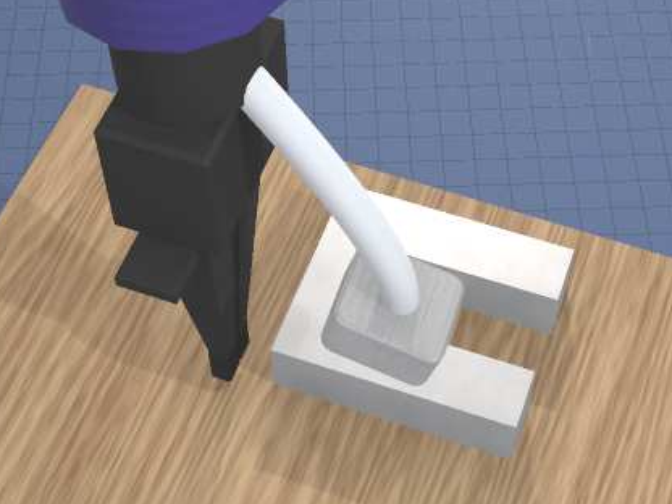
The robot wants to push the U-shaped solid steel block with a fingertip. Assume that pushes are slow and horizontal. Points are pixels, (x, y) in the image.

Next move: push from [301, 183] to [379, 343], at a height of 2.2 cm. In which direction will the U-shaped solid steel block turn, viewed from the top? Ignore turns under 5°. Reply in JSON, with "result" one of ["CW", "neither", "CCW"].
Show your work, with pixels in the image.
In the image, it goes mostly down.
The center of mass is at [412, 312]. Projected to the push's height, it's at [412, 302].
The push's line passes left of the center of mass.
Pushing down, left of the center of mass, turns it counterclockwise.
Answer: {"result": "CCW"}
